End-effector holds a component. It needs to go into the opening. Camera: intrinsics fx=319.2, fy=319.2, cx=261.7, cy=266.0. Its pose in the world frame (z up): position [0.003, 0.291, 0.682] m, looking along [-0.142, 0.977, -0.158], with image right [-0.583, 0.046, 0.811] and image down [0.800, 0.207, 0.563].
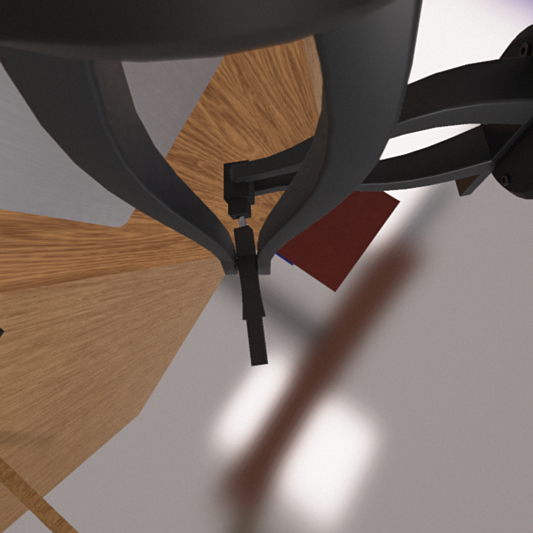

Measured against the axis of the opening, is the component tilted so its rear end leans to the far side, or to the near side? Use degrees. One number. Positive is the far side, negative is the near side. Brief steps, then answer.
If it were straight, the component would be seen about 69° from end-on
It's seen about 63° from end-on
Its rear end leans 69 - 63 = 6° to the near side, so its tip points to the far side
So: -6
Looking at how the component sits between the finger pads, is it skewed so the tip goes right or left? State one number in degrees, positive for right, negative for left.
-8
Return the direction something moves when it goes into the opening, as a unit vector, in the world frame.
[-0.79, 0.00, -0.61]
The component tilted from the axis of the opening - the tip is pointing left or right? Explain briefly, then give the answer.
Tip at (241, 217)
50 mm back along its center line: (255, 329)
If it were straight, that would be at (243, 330)
The difference has a component of 11.4 px right
At about 2.45 px/mm, that's 11.4 / 2.45 = 4.7 mm
Its rear end leans asin(4.7 / 50) = 5° that way, so its tip points left
So: left
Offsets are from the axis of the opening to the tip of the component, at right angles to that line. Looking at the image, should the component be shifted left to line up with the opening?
Yes
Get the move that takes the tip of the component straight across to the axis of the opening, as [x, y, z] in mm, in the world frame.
[0.8, 3.7, -1.1]
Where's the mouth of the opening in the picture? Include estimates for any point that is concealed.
(239, 216)
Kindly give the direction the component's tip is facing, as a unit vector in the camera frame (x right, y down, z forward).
[-0.13, -0.94, 0.30]
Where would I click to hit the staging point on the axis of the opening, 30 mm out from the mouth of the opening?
(240, 280)
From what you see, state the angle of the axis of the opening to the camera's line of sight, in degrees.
69 degrees
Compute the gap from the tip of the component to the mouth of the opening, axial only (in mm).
1.7 mm
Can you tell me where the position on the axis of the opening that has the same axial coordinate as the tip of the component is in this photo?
(239, 220)
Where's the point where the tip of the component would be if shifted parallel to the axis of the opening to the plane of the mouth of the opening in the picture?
(241, 213)
